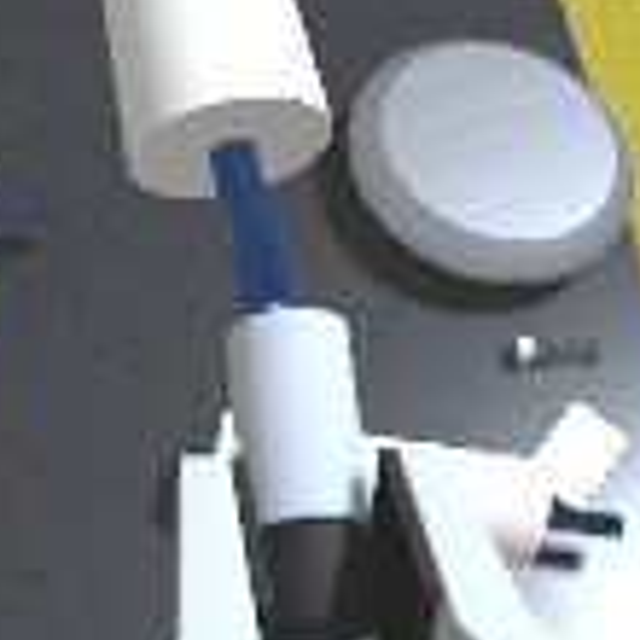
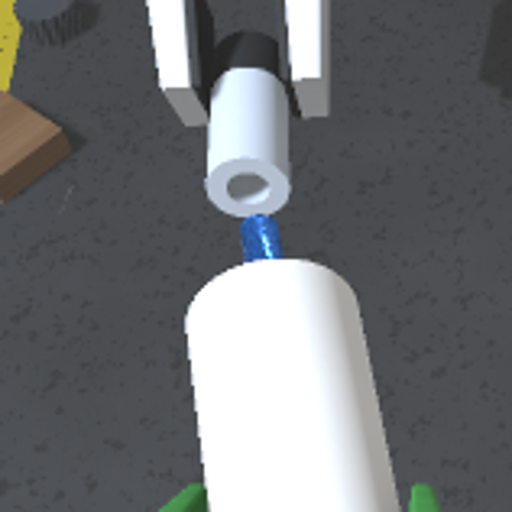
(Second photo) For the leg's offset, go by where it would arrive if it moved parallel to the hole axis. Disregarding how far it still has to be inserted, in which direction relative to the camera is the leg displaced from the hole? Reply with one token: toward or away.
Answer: away
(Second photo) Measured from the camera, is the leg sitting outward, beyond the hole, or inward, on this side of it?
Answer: Outward
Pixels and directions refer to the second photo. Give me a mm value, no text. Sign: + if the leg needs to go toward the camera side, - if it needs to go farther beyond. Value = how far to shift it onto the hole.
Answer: 4.2
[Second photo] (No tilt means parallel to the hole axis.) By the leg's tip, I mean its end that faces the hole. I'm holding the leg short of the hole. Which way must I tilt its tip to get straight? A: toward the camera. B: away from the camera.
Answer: A
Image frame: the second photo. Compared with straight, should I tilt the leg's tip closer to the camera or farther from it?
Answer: Closer to the camera.
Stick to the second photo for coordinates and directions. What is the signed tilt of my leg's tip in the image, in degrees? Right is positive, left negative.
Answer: -6°
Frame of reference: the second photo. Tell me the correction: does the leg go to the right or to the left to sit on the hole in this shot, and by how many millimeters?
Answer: To the left, 1.7 millimeters
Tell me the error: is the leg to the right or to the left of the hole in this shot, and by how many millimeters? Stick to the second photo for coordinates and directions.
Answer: To the right, 1.7 millimeters
